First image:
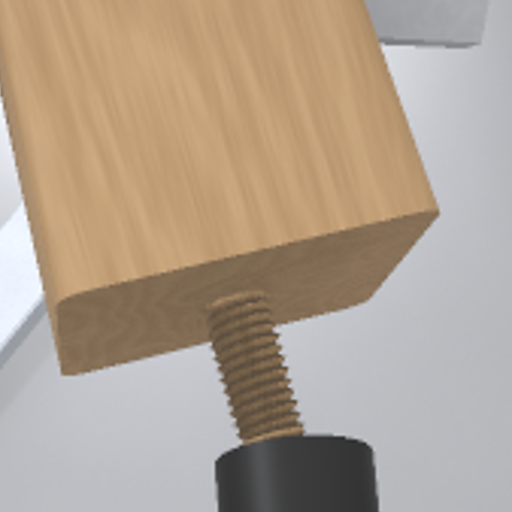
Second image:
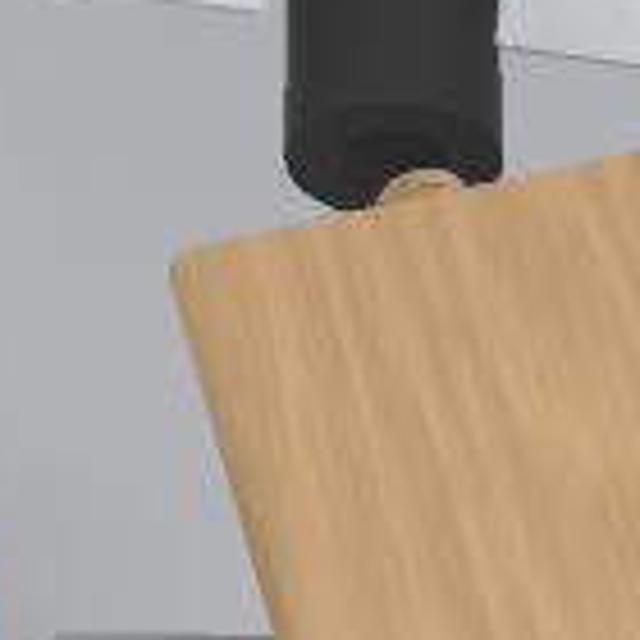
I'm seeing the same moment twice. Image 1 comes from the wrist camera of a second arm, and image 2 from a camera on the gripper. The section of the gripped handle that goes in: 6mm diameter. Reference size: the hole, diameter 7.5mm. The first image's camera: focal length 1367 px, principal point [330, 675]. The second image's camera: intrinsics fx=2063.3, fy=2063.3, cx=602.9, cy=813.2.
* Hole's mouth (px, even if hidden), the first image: [294, 459]
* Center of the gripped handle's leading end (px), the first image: [273, 441]
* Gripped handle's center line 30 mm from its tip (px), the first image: [174, 89]
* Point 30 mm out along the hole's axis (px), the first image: [264, 122]
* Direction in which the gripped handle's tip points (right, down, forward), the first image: [0.27, 0.96, 0.07]
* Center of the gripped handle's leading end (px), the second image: [421, 200]
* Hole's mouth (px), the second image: [394, 164]
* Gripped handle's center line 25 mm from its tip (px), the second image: [512, 544]
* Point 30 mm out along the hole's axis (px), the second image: [399, 630]
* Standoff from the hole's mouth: 1.9 mm
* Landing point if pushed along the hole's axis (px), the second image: [420, 171]
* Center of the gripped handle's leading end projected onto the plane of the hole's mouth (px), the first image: [275, 463]
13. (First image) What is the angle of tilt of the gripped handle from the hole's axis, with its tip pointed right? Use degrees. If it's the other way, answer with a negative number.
11
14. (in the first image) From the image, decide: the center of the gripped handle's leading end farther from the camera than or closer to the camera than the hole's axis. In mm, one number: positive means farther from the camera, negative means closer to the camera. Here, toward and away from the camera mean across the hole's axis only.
0.8
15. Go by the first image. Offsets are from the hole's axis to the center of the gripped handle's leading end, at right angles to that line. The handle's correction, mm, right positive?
1.6 mm
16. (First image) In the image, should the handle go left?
No
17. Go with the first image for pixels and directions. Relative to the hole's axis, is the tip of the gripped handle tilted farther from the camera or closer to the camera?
Farther
